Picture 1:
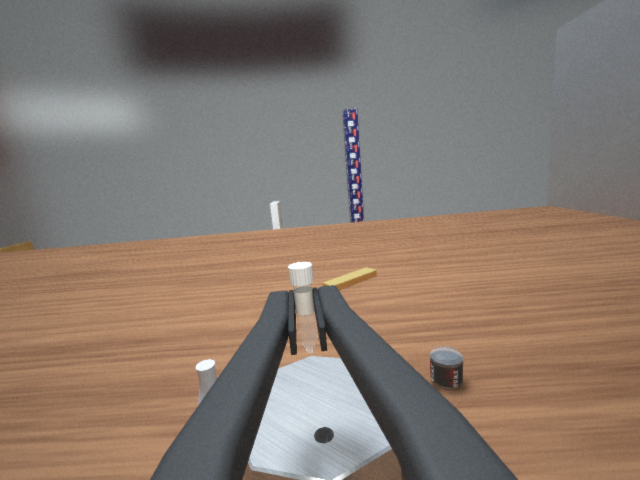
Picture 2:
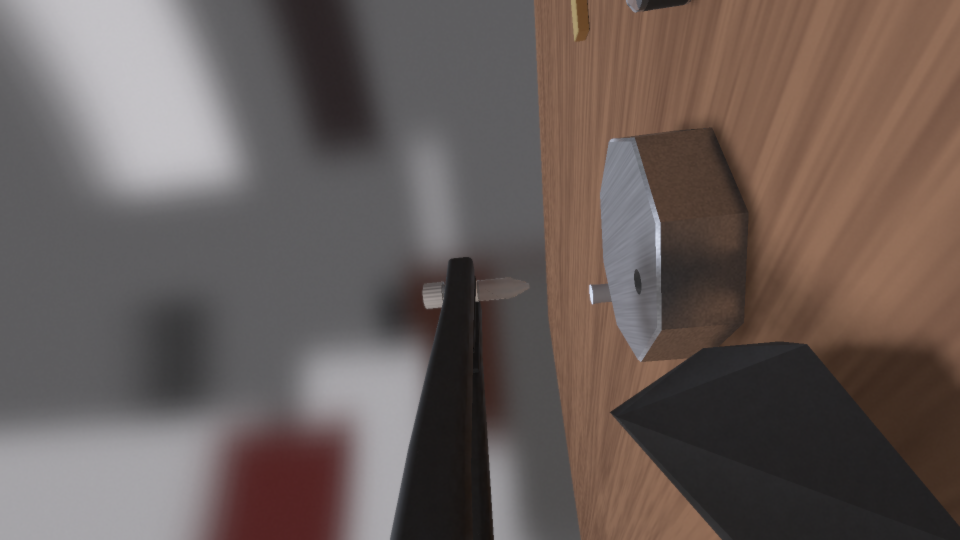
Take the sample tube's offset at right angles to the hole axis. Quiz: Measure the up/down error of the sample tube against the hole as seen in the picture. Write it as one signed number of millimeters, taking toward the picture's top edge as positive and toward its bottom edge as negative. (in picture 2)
+2.5 mm

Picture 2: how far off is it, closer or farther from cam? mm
farther, 6.0 mm

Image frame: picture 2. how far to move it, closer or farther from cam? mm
closer, 6.0 mm

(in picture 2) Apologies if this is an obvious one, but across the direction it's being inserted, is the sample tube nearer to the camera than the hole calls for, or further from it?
further
